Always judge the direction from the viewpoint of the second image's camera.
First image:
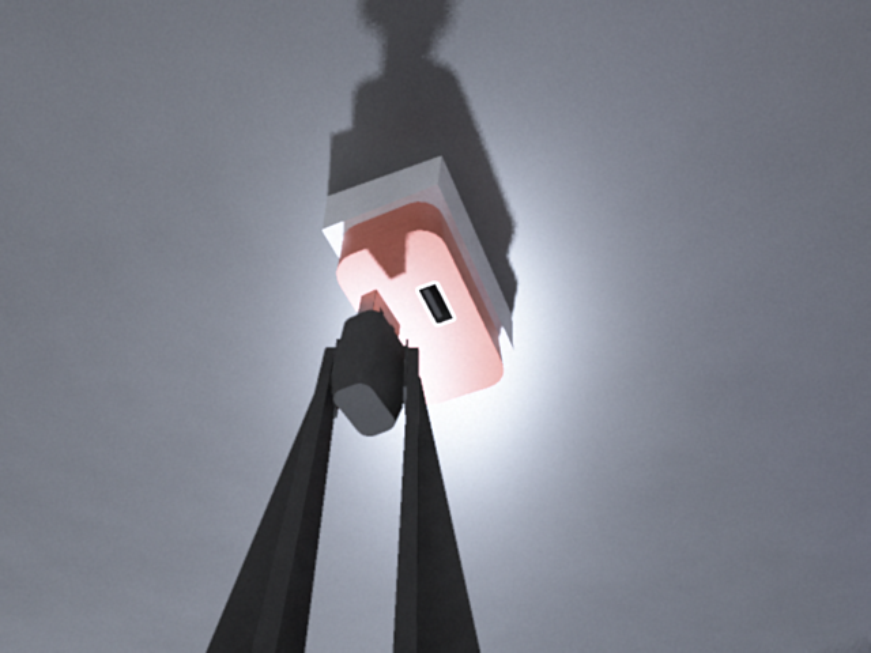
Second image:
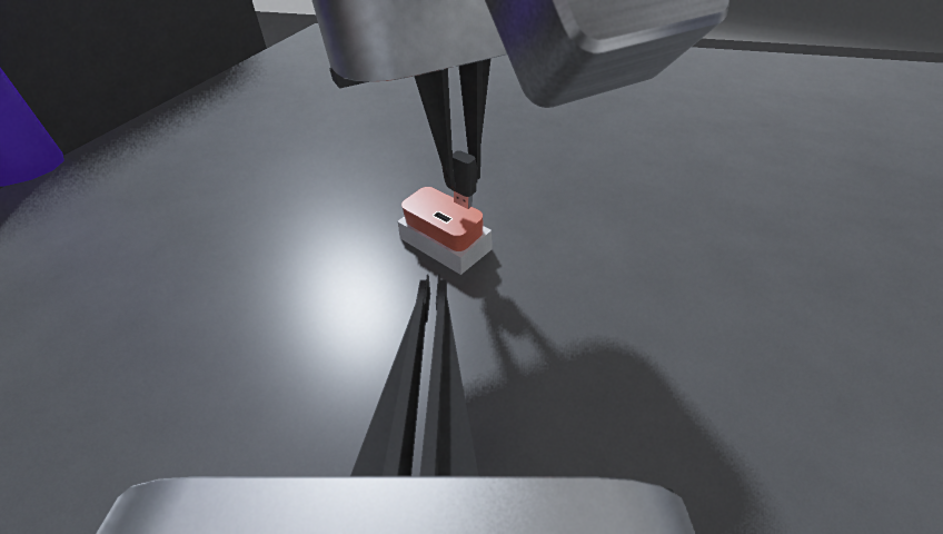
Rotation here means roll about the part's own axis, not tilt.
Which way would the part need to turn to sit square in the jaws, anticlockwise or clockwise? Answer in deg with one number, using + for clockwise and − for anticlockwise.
27
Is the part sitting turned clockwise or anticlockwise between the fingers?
anticlockwise
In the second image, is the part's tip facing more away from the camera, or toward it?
away
